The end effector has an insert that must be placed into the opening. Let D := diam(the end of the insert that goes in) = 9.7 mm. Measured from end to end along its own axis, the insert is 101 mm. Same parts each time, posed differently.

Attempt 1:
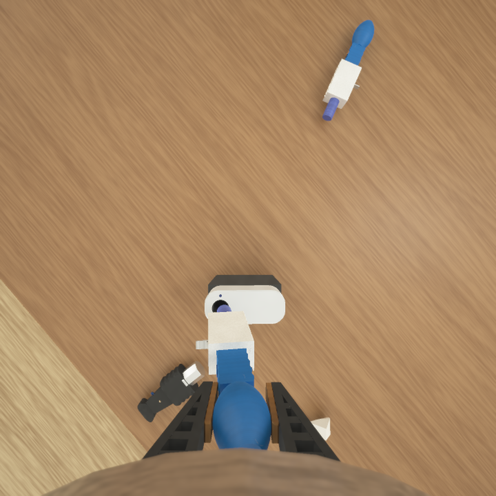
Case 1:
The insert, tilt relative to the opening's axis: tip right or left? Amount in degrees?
left, 8 degrees

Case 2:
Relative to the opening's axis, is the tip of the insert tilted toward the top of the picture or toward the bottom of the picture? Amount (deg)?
up, 8 degrees

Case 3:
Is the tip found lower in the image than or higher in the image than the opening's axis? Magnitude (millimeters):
0 mm

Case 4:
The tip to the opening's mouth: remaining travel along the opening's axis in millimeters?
Hard to tell at this size: roughly 0 to 15 mm. A closer look would help.

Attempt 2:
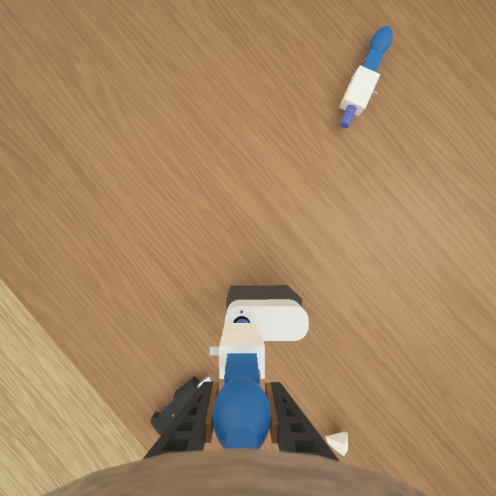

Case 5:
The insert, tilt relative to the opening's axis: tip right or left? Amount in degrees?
0 degrees

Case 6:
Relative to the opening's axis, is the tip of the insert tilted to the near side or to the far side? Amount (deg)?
0 degrees

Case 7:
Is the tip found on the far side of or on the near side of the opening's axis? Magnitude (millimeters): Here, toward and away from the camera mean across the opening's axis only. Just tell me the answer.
0 mm
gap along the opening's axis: 1 mm

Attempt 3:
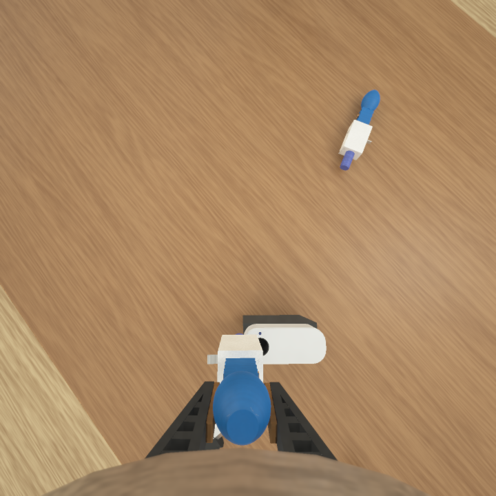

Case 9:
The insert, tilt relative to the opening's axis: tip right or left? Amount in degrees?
left, 1 degree

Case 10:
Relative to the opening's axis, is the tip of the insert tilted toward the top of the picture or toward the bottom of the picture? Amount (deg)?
up, 2 degrees

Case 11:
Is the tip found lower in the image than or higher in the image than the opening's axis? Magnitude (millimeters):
higher, 5 mm

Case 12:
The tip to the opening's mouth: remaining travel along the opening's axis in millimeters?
Hard to tell from nearly end-on: roughly 0 to 11 mm. A side view would settle it.
